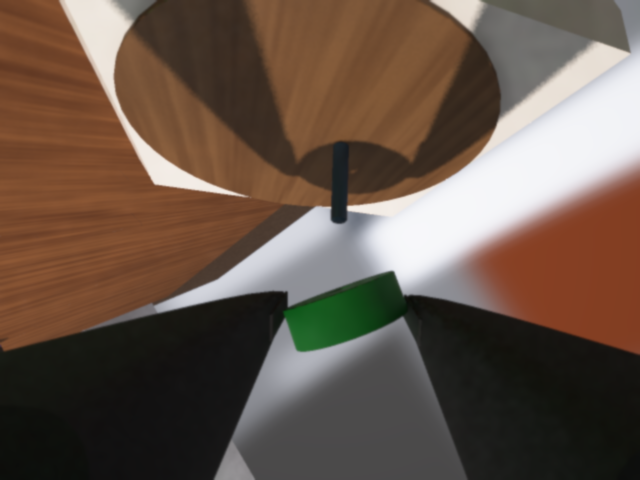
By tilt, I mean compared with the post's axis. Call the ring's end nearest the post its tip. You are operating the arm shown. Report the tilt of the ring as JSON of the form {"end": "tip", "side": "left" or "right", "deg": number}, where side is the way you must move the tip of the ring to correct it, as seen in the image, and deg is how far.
{"end": "tip", "side": "right", "deg": 21}
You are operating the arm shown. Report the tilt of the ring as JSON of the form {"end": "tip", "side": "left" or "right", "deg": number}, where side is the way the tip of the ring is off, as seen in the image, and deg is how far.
{"end": "tip", "side": "left", "deg": 21}
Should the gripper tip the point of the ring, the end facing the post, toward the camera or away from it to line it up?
Away from it
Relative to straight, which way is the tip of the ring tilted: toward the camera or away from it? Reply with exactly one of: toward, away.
toward
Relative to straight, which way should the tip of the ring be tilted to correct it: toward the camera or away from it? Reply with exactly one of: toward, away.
away
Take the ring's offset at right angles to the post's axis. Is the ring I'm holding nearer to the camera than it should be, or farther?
It's farther than it should be.
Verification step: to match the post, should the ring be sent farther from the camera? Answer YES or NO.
NO
